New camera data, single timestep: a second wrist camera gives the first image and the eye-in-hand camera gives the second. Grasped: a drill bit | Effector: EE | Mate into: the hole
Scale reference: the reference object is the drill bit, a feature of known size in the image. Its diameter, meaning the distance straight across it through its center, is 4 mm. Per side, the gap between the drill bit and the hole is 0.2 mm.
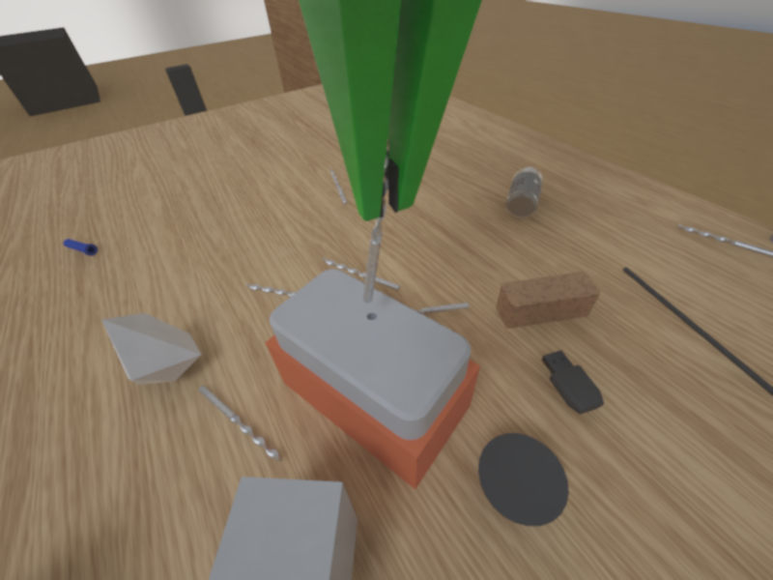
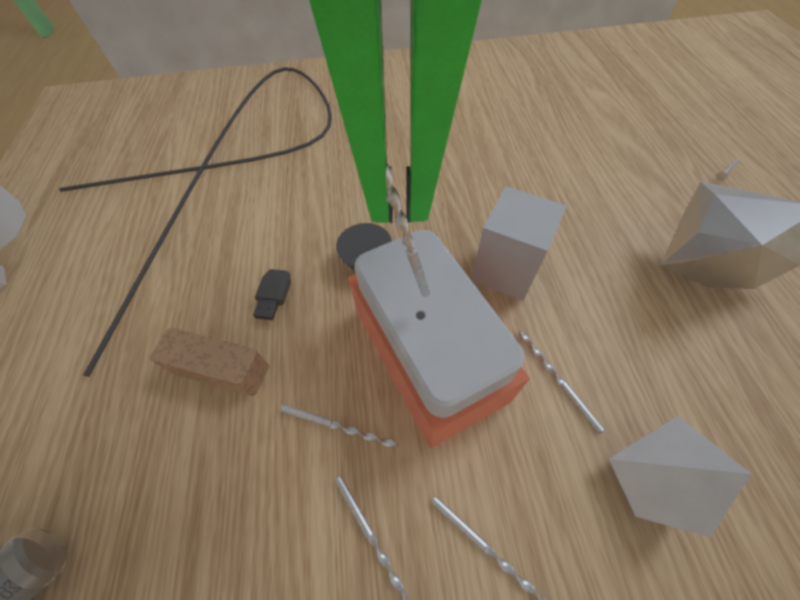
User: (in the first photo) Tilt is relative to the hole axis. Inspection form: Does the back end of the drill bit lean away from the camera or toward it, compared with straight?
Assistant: The back end leans 4° away from the camera.
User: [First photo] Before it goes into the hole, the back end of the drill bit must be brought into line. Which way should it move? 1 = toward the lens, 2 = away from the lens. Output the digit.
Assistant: 1
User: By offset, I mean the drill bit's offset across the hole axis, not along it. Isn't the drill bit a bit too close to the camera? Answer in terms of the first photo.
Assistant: Yes
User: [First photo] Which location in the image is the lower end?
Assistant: (367, 300)
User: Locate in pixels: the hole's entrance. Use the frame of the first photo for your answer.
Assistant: (372, 315)
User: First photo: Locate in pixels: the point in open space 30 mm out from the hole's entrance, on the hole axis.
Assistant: (366, 265)
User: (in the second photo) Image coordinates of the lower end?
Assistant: (425, 293)
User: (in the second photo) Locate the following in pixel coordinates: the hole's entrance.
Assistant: (420, 314)
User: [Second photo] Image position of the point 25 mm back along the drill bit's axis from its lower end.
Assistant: (413, 257)
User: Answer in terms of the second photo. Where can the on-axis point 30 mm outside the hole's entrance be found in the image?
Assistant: (421, 276)
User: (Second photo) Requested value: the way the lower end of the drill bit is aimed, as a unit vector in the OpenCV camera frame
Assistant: [0.23, 0.50, 0.84]
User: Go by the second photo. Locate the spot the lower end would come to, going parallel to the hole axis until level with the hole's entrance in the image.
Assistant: (425, 309)
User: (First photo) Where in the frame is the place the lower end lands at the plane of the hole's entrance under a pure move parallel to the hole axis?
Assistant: (369, 321)
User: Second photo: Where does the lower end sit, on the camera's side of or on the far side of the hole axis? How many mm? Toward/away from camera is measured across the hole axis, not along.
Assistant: 2.8 mm to the far side
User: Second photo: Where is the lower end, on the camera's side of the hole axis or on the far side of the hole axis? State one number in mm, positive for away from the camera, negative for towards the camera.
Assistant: 2.8
